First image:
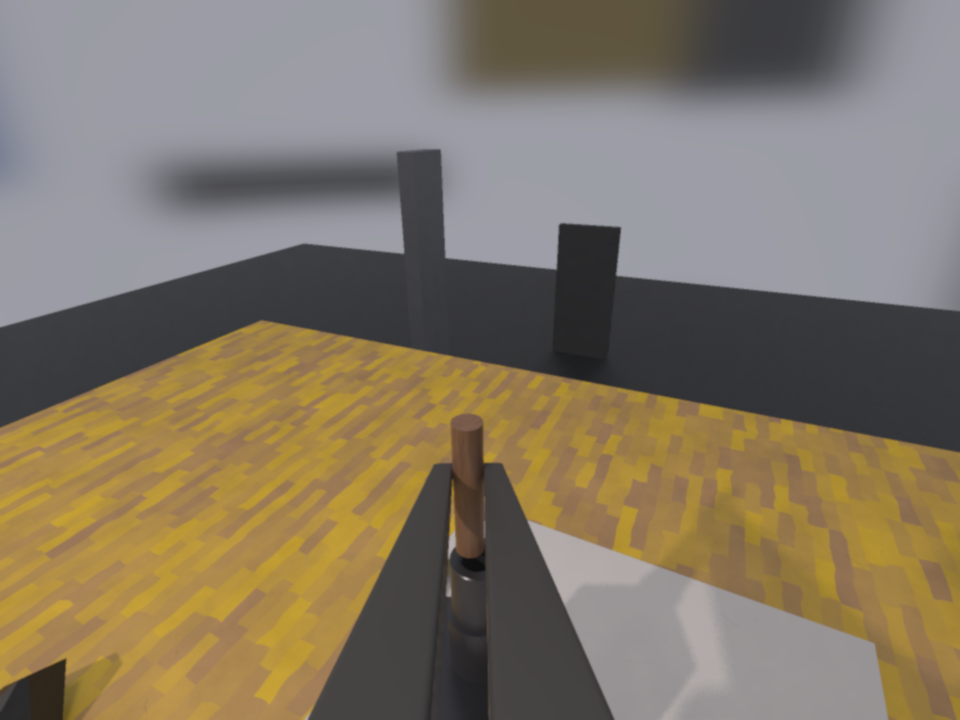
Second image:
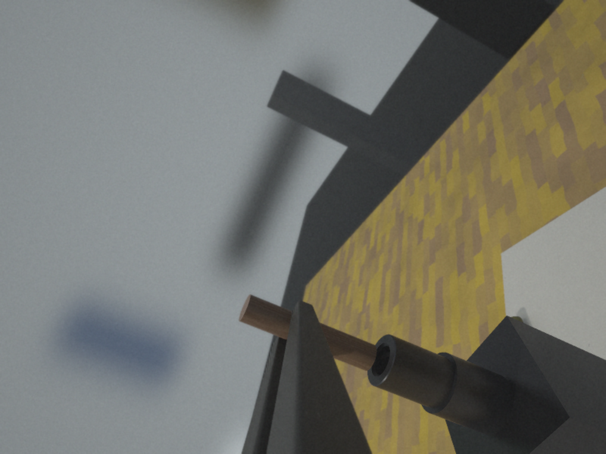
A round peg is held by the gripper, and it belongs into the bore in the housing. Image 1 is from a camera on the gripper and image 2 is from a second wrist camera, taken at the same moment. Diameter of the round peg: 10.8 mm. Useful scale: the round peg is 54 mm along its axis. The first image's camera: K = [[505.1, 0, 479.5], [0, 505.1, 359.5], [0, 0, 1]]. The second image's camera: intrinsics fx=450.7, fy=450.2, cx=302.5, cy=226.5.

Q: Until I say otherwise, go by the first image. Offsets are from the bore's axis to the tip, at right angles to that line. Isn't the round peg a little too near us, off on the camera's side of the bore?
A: No
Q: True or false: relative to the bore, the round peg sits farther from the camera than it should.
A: True
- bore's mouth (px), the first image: (477, 557)
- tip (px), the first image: (470, 546)
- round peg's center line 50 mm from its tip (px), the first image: (467, 432)
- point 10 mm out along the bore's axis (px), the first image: (477, 536)
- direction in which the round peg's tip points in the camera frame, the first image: [0.01, 0.91, 0.42]
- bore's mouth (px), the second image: (380, 359)
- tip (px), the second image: (369, 357)
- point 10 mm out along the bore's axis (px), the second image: (358, 350)
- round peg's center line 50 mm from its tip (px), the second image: (254, 311)
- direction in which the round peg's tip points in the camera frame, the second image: [0.89, 0.40, 0.19]
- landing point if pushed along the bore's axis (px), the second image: (376, 360)
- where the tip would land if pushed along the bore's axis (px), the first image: (470, 552)
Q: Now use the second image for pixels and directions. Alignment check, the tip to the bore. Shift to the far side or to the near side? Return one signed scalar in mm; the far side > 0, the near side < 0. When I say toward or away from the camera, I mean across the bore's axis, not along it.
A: -3.3
